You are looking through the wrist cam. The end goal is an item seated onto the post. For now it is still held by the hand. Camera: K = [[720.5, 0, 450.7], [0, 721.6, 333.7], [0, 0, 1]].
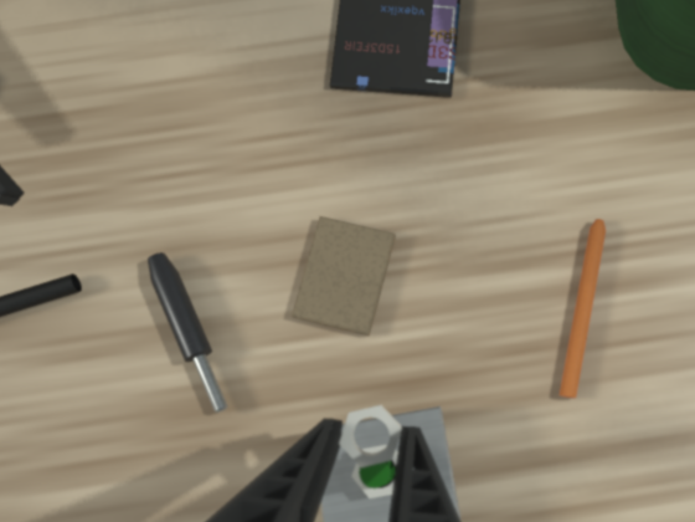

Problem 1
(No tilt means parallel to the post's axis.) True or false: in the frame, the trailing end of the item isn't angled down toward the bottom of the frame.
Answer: False
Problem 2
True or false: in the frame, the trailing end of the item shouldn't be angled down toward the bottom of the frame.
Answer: True
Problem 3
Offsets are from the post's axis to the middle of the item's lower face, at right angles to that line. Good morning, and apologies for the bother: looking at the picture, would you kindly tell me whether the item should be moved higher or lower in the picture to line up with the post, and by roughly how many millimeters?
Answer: Lower, by 9.1 mm
